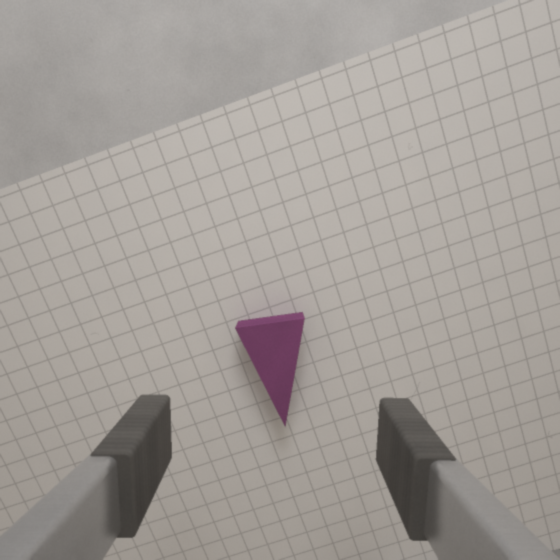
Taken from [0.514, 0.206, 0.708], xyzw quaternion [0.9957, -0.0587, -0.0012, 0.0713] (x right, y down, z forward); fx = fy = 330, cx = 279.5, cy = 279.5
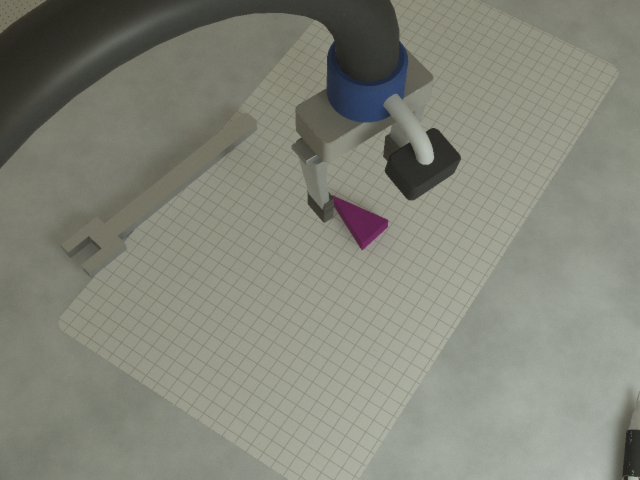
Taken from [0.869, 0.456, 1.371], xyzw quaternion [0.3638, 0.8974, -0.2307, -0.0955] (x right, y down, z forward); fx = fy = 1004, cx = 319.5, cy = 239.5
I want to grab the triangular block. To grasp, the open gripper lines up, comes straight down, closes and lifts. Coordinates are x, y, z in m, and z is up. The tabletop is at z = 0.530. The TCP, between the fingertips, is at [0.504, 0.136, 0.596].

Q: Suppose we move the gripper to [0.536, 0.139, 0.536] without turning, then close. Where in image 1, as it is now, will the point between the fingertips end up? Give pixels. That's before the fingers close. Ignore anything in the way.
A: [332, 350]

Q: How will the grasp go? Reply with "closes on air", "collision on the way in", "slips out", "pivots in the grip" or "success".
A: collision on the way in

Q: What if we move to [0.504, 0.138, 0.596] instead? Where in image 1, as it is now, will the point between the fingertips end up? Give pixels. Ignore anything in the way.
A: [274, 423]

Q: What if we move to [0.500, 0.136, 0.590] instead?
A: [263, 420]

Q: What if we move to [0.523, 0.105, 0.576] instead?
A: [324, 460]
